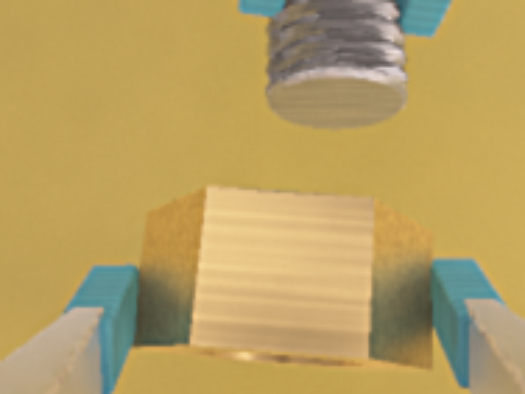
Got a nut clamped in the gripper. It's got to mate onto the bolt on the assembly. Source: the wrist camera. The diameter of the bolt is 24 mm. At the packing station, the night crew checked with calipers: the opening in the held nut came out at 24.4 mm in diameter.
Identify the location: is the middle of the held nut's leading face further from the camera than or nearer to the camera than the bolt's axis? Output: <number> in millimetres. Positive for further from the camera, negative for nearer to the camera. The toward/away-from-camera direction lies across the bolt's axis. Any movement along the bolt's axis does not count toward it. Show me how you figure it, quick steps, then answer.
Leading end at [290, 220], bolt at [337, 104]
Gap along the axis ≈ 19.4 mm
Pushed straight on, it lands at [291, 104]
Its miss has a component of 0.6 px nearer to the camera
Scale that way ≈ 2.41 px/mm
Offset = 0.6 / 2.41 = 0.2 mm
Answer: -0.2

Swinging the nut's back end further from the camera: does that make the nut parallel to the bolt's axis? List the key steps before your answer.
If it were straight, the nut would be seen about 75° from end-on
It's seen about 78° from end-on
Its back end leans 78 - 75 = 3° further from the camera, so its leading end points nearer to the camera
Answer: no

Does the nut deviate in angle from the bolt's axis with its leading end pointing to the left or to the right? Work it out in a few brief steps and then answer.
Leading end at [290, 220]
20 mm back along its center line: [280, 356]
If it were straight, that would be at [290, 355]
The difference has a component of 10.3 px to the left
At about 6.89 px/mm, that's 10.3 / 6.89 = 1.5 mm
Its back end leans asin(1.5 / 20) = 4° that way, so its leading end points to the right
Answer: right

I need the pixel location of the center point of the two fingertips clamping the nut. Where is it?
[284, 291]

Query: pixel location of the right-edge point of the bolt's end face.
[403, 104]

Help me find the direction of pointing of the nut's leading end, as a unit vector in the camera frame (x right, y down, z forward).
[0.07, -0.93, 0.35]

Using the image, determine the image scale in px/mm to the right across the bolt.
6.1
